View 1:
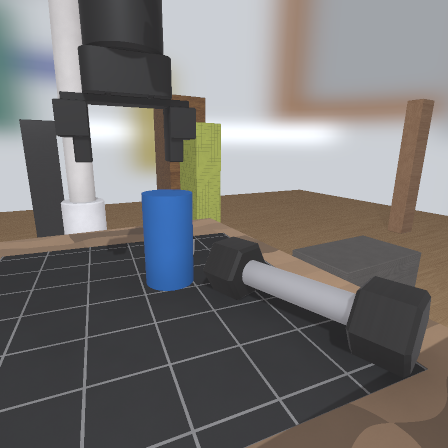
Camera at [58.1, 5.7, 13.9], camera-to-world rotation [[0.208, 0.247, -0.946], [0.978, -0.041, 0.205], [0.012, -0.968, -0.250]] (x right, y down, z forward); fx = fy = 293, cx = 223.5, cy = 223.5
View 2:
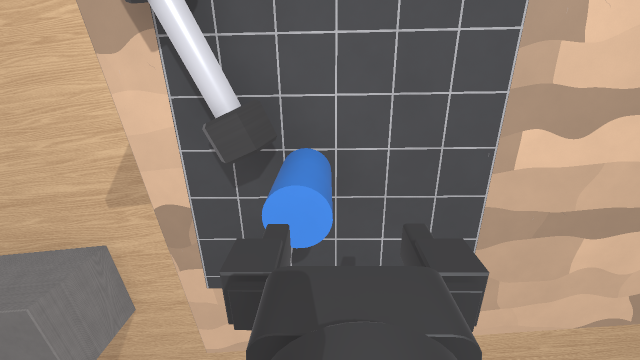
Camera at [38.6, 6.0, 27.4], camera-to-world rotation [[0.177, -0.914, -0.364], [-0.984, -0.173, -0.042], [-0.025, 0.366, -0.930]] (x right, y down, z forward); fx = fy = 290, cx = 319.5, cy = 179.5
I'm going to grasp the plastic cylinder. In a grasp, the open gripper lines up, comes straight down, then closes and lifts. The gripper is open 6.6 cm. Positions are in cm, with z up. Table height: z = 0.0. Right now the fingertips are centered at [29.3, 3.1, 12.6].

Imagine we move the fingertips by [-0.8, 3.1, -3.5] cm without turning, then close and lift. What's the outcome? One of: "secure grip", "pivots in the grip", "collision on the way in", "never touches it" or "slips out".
secure grip
